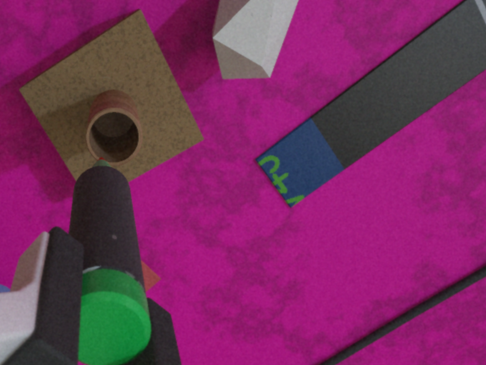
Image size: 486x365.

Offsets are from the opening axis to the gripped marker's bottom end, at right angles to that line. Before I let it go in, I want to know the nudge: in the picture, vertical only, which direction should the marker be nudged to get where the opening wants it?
Up
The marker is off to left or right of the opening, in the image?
Left
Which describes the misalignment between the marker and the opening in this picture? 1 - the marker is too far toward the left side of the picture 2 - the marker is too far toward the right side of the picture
1
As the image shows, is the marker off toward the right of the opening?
No
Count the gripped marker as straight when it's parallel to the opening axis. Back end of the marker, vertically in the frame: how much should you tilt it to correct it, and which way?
2.2°, up
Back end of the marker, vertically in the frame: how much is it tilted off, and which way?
2.2°, down
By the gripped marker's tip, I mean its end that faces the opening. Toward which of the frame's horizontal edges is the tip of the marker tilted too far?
Toward the top edge
